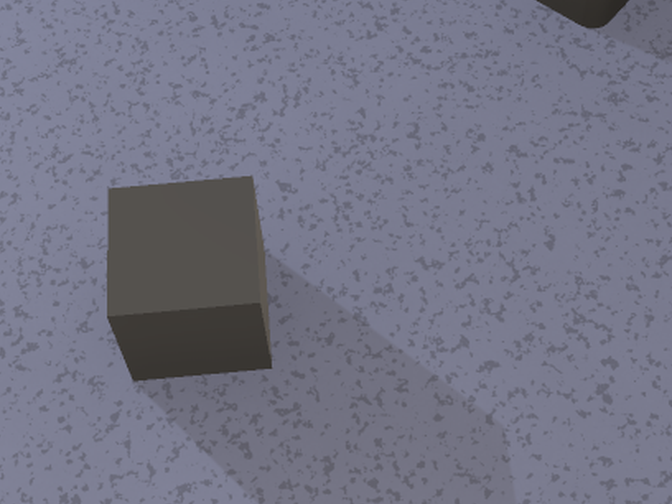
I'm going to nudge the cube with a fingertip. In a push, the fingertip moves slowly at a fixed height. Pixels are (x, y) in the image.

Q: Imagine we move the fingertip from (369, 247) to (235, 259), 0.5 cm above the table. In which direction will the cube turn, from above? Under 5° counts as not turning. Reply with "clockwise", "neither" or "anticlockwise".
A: anticlockwise
